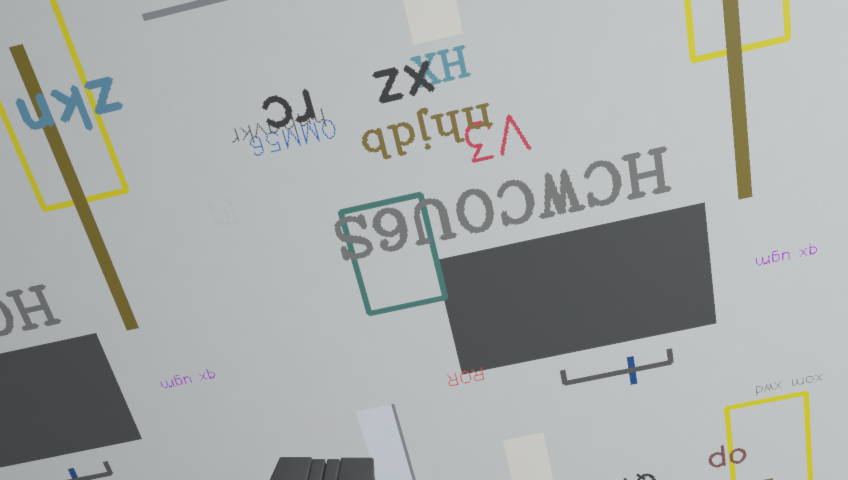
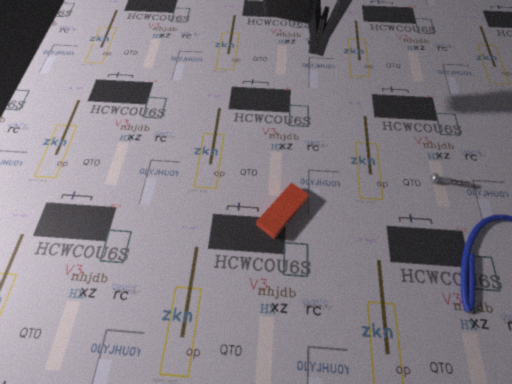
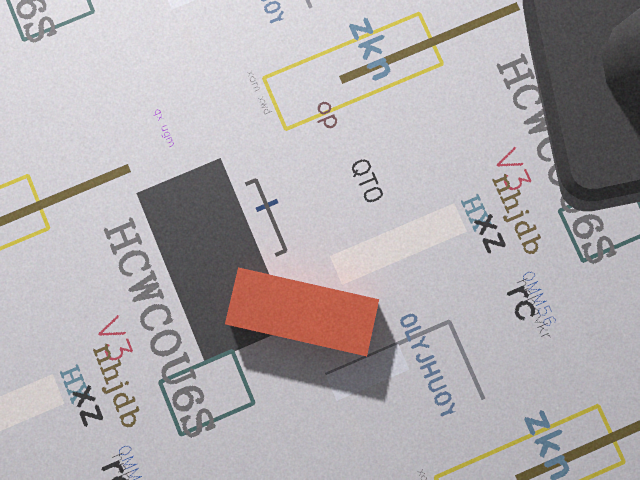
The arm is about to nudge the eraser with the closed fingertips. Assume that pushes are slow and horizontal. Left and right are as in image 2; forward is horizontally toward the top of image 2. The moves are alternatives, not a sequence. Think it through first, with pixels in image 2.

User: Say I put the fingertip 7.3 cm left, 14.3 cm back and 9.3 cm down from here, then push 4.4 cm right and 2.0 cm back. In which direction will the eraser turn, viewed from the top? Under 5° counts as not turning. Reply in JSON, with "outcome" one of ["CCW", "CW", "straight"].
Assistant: Center of mass: (282, 209)
Path: (248, 211) to (289, 228)
Looking along the push, its line passes 1.7 cm right of the center of mass.
Pushing on the right turns it counterclockwise.
Answer: {"outcome": "CCW"}

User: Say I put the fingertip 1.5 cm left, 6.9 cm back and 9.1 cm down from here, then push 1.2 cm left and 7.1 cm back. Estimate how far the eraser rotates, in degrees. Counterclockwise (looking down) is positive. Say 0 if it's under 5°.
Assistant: Center of mass: (282, 209)
Path: (297, 153) to (290, 208)
Looking along the push, its line passes 0.8 cm left of the center of mass.
Pushing on the left turns it clockwise.
Answer: -15

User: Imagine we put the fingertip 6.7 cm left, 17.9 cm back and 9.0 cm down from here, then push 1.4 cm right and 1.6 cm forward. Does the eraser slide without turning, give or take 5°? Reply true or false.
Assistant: Center of mass: (282, 209)
Path: (254, 241) to (267, 227)
The line of the push goes through the center of mass.
That leaves almost no lever to turn it.
Answer: true
